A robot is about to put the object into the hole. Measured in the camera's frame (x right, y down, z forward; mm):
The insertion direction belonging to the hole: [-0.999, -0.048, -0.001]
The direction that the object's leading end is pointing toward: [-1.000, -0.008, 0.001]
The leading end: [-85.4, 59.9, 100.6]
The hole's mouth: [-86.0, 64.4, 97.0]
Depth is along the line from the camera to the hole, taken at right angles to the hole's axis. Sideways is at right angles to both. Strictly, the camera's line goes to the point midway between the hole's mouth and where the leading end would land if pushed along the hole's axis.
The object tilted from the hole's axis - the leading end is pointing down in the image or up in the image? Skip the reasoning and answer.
Down

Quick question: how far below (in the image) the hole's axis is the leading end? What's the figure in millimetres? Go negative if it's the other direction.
-5.8

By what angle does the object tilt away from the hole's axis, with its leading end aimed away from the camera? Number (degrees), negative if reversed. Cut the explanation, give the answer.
1

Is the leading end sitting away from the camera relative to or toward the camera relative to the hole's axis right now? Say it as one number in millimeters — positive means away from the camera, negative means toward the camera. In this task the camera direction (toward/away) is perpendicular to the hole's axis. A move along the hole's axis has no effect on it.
0.5
